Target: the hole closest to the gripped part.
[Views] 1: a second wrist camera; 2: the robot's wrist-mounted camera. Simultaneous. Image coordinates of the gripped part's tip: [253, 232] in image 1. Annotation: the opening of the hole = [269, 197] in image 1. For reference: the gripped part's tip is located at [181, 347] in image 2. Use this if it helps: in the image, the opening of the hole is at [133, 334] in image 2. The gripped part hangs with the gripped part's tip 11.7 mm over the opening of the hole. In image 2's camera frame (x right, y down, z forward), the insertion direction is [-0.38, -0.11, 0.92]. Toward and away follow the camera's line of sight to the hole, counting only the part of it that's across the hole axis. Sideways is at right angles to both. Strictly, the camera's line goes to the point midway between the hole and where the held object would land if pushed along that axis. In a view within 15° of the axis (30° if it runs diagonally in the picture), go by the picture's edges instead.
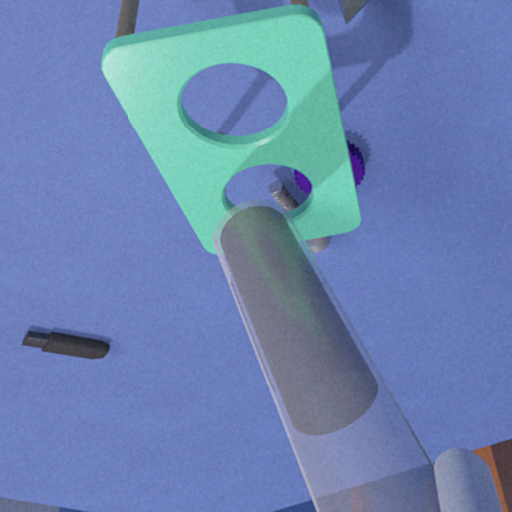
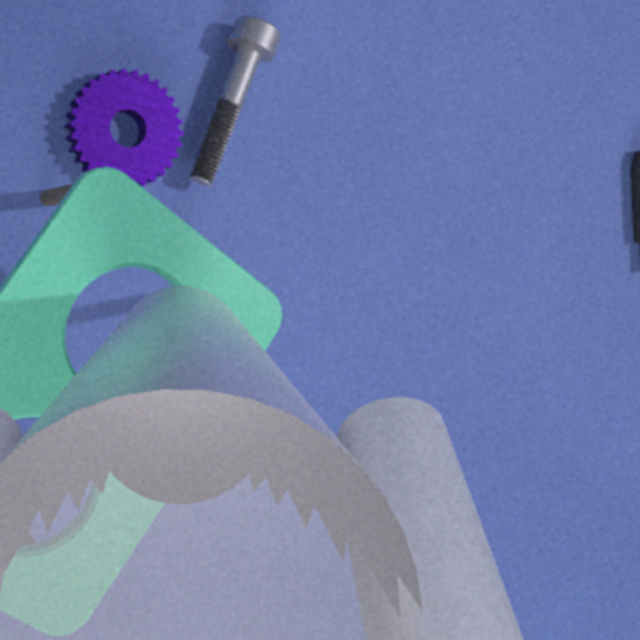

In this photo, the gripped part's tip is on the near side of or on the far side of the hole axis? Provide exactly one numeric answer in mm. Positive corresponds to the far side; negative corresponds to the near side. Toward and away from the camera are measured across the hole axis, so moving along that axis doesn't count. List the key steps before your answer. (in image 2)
Image 2: tip at [181, 347], hole at [133, 334]
Image 1: tip at [253, 232], hole at [269, 197]
Let g be the gap along the axis, d the offset away from image 2's camera, and s the offset downward in image 2
s ≈ -1.1 mm
In image 2 it looks 11.0 mm out along the axis: 0.32 g + 0.95 d + 0.01 s = 11.0
In image 1 it looks 11.6 mm out along the axis: 0.75 g + 0.29 d - 0.6 s = 11.6
Solving: g = 11.6 mm, d = 7.7 mm
So: 7.7
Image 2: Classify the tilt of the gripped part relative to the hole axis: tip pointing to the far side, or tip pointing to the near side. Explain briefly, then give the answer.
Tip at [181, 347]
50 mm back along its center line: [180, 382]
If it were straight, that would be at [284, 386]
The difference has a component of 89.5 px to the near side
At about 5.38 px/mm, that's 89.5 / 5.38 = 16.6 mm
Its tail end leans asin(16.6 / 50) = 19° that way, so its tip points to the far side
So: Far side
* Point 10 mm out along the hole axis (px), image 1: [271, 219]
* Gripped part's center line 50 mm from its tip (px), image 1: [300, 329]
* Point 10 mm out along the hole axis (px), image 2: [146, 339]
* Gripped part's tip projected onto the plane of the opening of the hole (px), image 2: [163, 341]
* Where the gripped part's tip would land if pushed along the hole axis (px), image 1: [252, 206]
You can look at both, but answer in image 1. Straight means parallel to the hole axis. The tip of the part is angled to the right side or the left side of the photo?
It is angled to the left side.
